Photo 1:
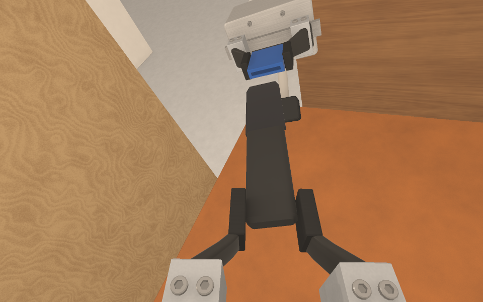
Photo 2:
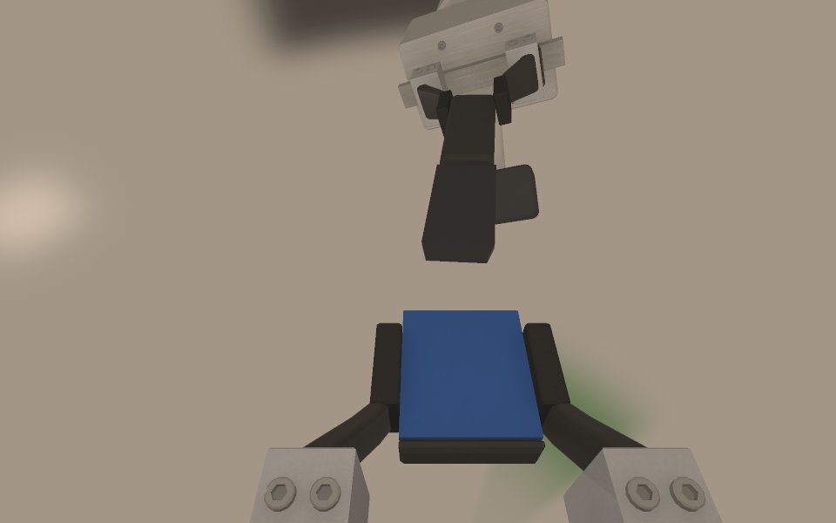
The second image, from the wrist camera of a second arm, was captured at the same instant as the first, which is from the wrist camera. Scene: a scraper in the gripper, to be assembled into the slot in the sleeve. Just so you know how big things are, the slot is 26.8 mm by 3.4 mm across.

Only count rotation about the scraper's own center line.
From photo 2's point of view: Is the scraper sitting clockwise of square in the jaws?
yes

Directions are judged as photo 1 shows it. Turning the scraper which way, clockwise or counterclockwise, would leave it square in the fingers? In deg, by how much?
clockwise, 15°

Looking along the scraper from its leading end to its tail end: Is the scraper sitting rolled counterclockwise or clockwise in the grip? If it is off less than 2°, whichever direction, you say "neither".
clockwise

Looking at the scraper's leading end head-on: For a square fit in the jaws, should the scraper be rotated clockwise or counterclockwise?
counterclockwise
